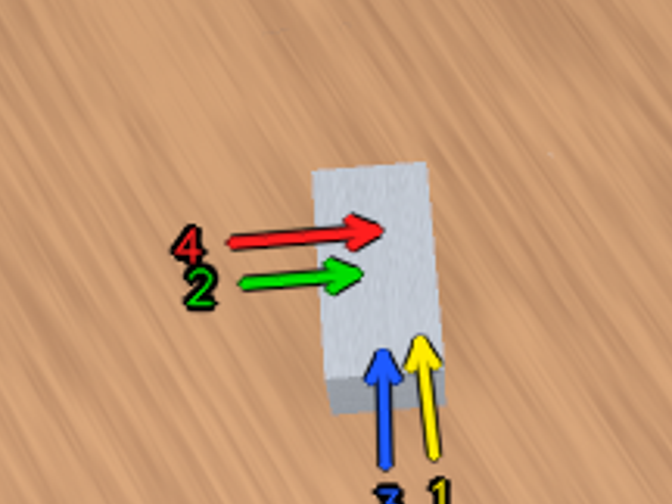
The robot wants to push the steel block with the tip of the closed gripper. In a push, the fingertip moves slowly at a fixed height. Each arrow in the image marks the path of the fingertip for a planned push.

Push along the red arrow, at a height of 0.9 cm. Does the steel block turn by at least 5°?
Yes.
